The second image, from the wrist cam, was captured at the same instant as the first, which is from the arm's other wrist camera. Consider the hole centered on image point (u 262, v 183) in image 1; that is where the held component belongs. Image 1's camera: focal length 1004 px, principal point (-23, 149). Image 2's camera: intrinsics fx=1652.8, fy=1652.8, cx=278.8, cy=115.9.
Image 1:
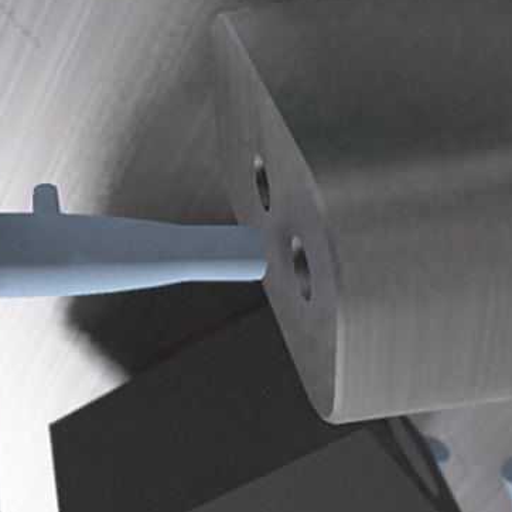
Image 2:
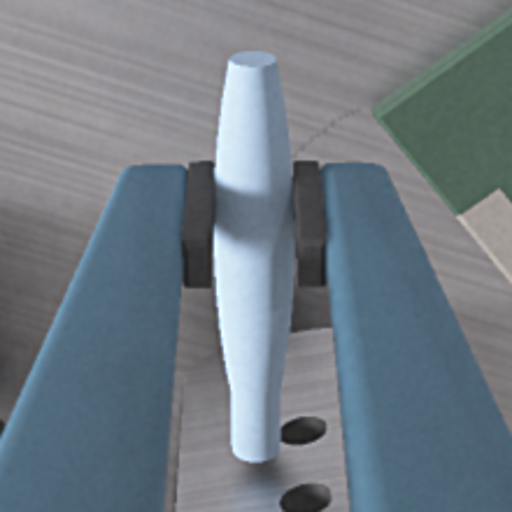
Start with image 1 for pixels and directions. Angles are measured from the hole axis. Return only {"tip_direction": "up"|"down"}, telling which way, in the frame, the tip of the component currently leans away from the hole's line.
{"tip_direction": "down"}
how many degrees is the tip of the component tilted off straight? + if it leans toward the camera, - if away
-6.1°
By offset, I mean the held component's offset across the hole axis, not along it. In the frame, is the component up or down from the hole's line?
It's down from the line in the frame.
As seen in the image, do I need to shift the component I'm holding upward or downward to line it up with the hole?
upward
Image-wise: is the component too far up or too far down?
Too far down
